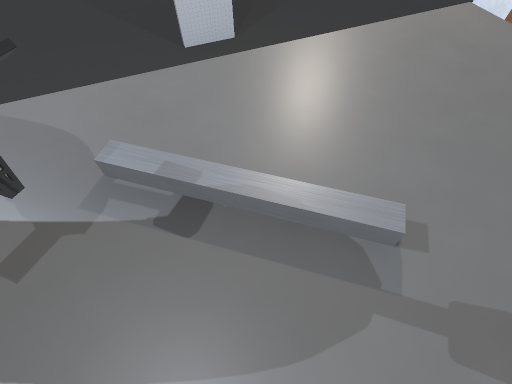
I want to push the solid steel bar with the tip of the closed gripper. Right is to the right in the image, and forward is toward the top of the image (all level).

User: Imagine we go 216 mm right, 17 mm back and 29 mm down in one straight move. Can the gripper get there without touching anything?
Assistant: Yes
